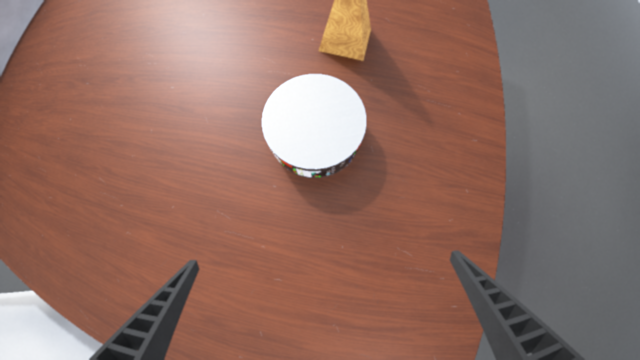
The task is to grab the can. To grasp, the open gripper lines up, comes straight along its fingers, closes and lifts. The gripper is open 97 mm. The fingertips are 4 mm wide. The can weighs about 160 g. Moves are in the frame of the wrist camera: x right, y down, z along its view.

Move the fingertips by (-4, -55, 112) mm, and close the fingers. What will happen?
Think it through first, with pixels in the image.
Open fingertips: (253, 150) and (380, 146)
Their height above the table: 43 mm
Way in: clear.
Between the pads: nothing. They close 8 mm short of it.
Answer: The fingers miss it, and close on air.
